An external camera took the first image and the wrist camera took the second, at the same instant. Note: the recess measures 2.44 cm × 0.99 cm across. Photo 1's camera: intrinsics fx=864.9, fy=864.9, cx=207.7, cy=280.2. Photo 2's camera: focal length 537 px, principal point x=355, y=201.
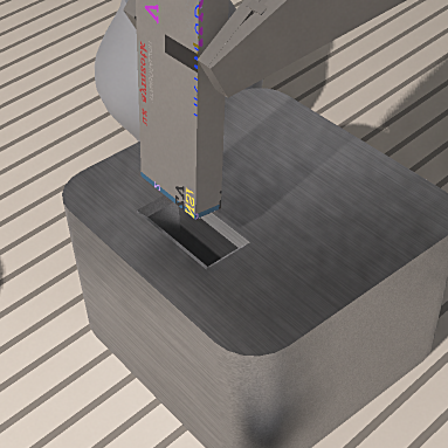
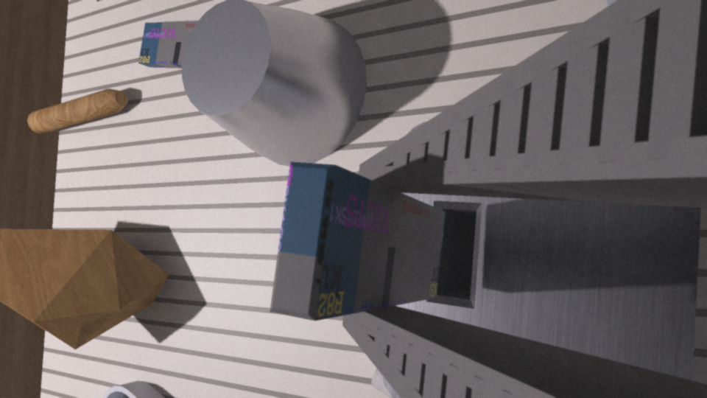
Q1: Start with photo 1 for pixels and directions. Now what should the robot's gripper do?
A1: Swing the held block's back end 4 degrees to the left and 6 degrees toward the viewer, pivoting on its leading end. Move the held block 2 mm to the right and 2 mm away from the viewer. Then guide it straight in.
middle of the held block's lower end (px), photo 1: x=180, y=194
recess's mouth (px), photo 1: x=191, y=226
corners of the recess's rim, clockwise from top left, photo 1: x=146, y=211, x=177, y=194, x=238, y=242, x=207, y=261
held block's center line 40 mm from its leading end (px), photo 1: x=180, y=36
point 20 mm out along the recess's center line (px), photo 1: x=186, y=162
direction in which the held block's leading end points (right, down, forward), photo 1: [-0.02, 0.76, 0.64]
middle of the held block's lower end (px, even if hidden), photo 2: x=427, y=252
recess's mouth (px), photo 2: x=453, y=253
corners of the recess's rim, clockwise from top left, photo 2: x=439, y=208, x=474, y=209, x=467, y=300, x=433, y=295
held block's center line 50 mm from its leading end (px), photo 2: x=351, y=244
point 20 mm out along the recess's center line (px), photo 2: x=426, y=253
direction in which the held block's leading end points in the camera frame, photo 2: [0.39, 0.12, 0.92]
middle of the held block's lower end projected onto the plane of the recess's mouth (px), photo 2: x=443, y=252
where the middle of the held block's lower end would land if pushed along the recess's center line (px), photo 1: x=183, y=231
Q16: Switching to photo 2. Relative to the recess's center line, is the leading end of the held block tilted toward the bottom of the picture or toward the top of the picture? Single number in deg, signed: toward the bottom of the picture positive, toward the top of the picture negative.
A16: 2
